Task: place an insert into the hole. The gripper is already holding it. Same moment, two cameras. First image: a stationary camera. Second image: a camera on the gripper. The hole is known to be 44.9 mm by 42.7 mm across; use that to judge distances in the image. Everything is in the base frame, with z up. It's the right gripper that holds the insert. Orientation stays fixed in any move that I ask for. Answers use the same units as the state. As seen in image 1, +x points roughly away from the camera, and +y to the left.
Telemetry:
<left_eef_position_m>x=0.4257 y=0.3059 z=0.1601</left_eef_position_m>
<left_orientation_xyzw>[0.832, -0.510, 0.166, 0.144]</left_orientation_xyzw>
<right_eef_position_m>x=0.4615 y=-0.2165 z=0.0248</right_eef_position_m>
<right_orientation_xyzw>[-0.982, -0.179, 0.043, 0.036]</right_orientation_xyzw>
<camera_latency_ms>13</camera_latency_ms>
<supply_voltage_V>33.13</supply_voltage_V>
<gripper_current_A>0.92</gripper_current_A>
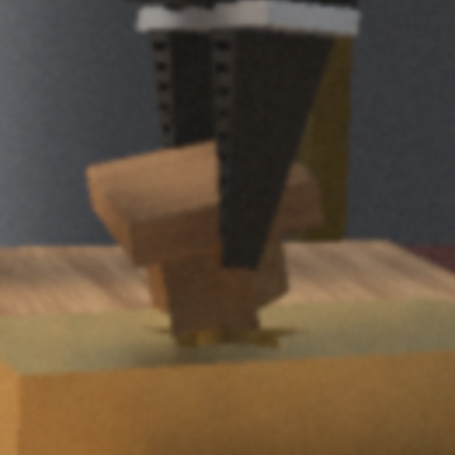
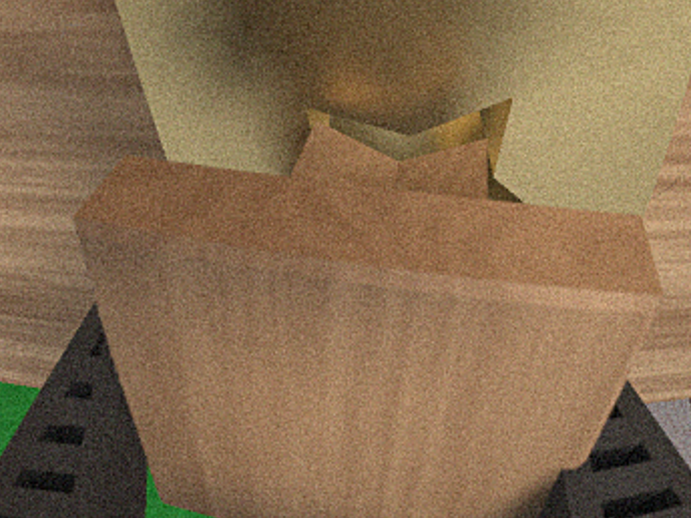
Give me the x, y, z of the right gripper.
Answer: x=0.4615 y=-0.2165 z=0.0248
